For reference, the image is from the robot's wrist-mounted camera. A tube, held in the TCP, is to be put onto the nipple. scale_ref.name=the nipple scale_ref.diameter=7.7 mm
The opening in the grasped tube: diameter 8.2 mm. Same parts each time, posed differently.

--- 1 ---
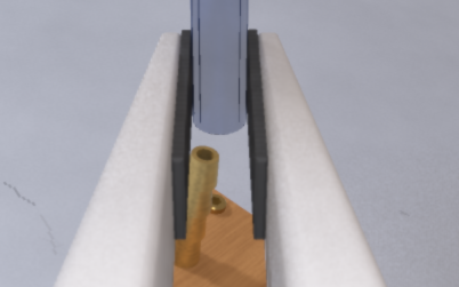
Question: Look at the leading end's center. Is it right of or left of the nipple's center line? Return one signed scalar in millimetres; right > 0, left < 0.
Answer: 1.4
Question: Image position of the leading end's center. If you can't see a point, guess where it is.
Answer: (219, 120)
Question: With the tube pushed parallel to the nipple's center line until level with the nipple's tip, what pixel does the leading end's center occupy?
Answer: (211, 154)

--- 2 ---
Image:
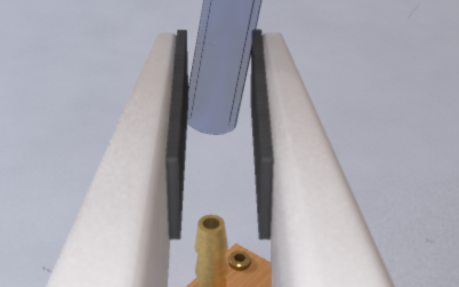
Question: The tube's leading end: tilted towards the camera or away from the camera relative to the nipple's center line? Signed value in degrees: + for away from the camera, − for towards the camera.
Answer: -2.7
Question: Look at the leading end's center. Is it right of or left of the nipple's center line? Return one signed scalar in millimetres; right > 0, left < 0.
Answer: -0.1
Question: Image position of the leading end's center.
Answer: (209, 120)
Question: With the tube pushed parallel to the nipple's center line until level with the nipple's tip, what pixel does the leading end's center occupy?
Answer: (210, 227)

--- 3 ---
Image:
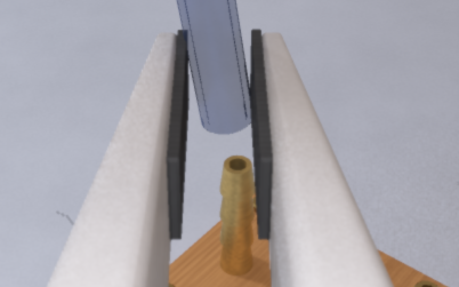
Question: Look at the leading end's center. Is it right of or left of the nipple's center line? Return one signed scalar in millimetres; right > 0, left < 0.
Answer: -2.2
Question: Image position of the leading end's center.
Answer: (227, 118)
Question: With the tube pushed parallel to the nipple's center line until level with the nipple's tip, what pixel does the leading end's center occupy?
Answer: (227, 156)

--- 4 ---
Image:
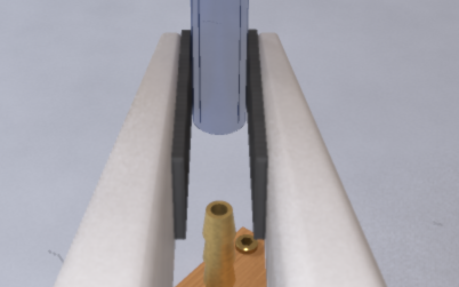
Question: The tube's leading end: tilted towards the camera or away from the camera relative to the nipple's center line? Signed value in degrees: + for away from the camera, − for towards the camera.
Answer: -0.1
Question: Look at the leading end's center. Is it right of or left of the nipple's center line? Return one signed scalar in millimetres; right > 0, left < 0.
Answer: 0.1
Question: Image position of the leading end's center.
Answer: (219, 119)
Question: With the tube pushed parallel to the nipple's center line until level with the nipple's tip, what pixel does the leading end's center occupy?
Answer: (219, 209)

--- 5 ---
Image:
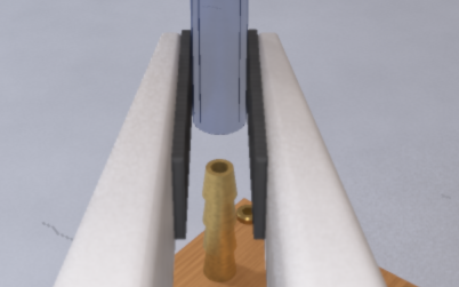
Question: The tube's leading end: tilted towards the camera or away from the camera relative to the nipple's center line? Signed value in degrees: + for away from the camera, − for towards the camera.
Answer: 0.0
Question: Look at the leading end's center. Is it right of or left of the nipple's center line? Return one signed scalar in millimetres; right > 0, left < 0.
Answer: 0.0
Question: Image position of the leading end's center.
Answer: (219, 120)
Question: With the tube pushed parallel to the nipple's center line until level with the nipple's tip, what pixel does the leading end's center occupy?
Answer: (219, 167)

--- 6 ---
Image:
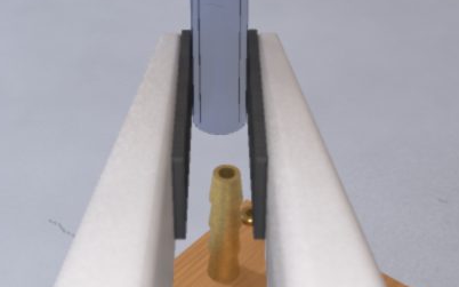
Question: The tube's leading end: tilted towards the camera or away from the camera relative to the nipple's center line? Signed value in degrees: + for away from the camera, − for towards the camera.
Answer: -1.1
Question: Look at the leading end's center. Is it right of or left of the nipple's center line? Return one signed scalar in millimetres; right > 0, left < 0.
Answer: -1.9
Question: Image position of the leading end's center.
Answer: (219, 120)
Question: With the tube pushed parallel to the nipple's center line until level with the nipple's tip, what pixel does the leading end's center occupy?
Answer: (217, 180)

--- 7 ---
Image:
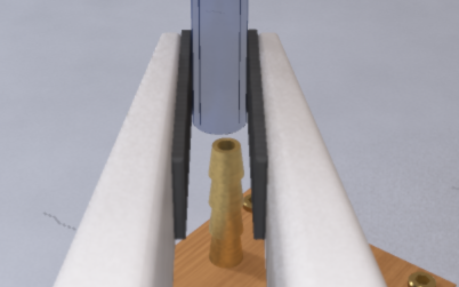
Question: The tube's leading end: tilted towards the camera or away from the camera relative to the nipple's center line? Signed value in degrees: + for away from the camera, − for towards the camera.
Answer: -3.0
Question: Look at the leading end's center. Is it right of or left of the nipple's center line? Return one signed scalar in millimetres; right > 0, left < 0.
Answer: -1.4
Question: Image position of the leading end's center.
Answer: (219, 122)
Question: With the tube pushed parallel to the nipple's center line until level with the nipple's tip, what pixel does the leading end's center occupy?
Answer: (219, 146)

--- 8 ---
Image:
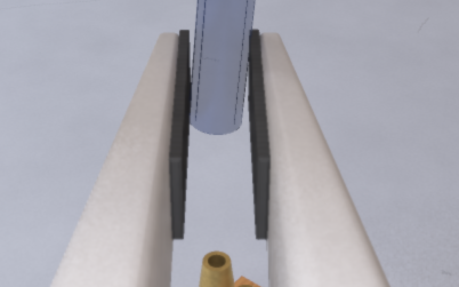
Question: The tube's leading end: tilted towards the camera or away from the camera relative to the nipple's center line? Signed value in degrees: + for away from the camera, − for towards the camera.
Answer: -2.6
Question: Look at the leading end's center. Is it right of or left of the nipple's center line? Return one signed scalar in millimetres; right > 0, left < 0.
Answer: -0.2
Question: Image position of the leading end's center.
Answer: (214, 121)
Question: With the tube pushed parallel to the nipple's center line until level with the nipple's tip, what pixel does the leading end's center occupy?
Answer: (215, 224)
